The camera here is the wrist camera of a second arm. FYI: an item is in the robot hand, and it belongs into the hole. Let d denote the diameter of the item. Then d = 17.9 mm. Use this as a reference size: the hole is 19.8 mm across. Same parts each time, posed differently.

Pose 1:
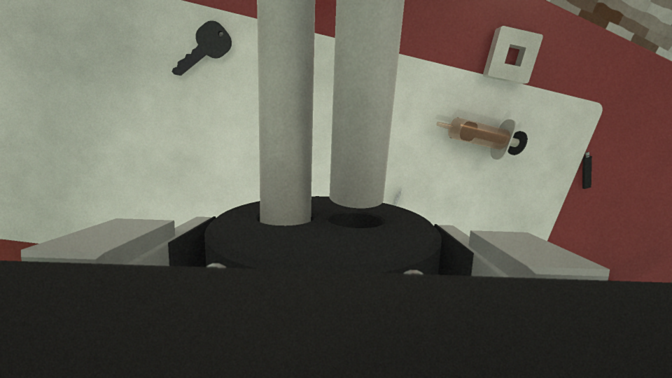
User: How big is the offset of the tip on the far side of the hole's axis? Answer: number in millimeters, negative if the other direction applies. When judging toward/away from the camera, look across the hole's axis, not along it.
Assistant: -6.0
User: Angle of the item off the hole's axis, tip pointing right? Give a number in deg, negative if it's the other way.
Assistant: -1
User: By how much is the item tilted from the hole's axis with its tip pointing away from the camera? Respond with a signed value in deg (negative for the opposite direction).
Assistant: 9

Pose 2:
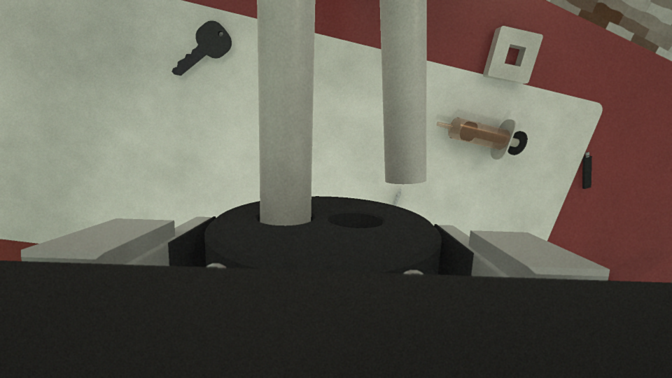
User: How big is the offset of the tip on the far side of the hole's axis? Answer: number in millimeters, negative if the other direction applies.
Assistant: 29.7
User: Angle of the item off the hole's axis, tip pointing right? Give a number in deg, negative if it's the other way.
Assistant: 5
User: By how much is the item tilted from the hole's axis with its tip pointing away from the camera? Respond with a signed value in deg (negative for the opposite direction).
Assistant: 1

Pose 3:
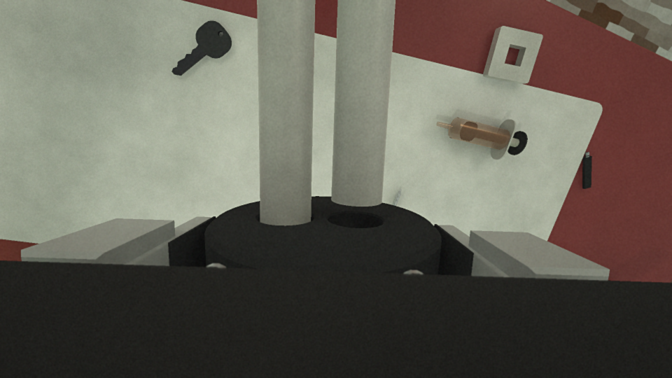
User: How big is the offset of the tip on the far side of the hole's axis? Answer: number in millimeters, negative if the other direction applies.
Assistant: 0.0
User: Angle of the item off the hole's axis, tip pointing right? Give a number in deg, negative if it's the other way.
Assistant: 0
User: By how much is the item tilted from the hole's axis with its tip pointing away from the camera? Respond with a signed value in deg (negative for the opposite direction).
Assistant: 0

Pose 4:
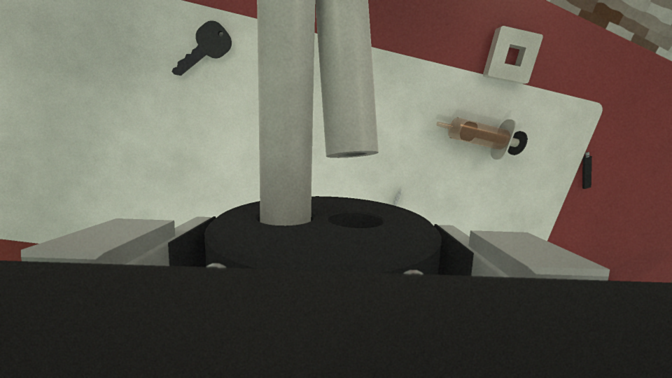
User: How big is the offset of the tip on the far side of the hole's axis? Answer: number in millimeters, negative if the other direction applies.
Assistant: -1.0
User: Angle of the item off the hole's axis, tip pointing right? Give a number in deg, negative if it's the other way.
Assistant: 7
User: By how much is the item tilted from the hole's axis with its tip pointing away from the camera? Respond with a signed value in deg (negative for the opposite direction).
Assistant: -10

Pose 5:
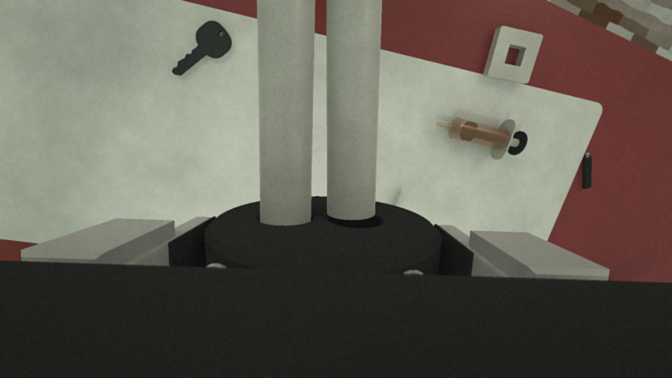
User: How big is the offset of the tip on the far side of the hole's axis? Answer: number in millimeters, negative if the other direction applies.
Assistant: 4.0
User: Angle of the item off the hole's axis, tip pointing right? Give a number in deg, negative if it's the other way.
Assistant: 2
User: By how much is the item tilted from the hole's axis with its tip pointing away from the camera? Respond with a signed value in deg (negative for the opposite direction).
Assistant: 1

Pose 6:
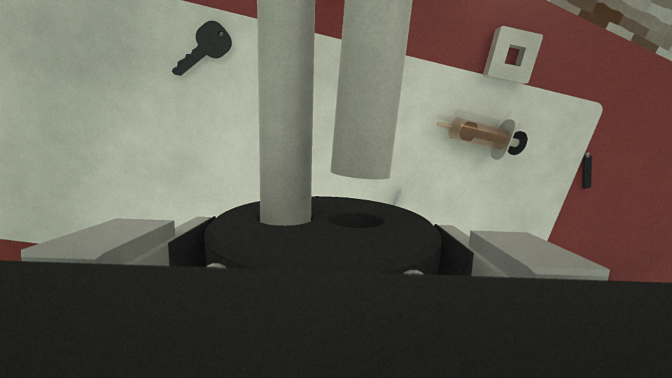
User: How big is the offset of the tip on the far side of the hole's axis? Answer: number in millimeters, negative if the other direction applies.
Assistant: -13.0
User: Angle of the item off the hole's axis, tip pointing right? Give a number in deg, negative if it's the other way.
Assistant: -3
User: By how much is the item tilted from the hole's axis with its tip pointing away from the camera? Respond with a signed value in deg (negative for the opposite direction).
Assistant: 1

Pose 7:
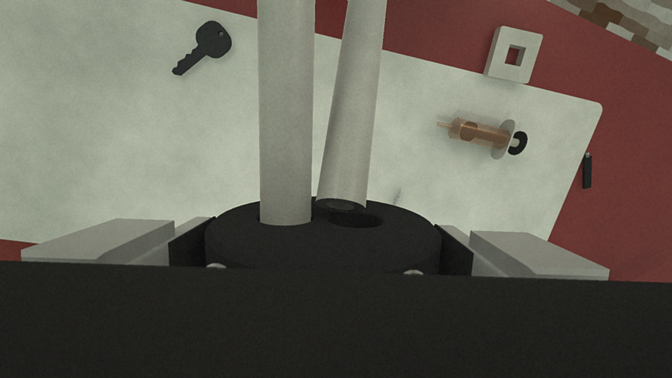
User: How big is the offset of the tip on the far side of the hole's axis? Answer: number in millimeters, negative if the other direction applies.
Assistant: -0.3
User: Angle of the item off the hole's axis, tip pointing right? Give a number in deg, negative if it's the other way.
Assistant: -4
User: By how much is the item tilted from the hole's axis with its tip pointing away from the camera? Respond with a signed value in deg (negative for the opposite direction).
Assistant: -29

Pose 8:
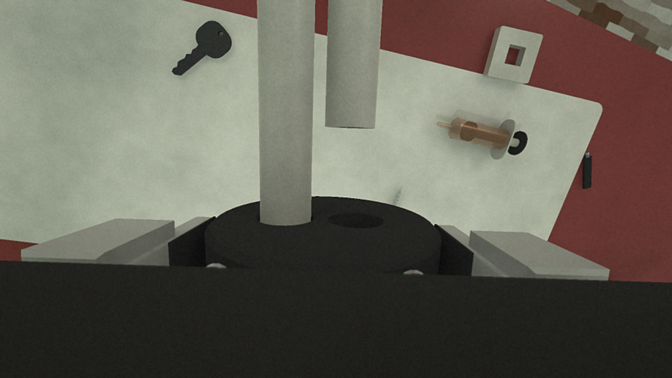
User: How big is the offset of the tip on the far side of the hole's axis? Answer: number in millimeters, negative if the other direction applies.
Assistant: 5.4
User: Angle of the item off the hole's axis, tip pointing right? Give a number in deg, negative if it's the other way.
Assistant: 0
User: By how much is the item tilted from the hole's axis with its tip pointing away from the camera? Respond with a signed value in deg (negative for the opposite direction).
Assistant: 0
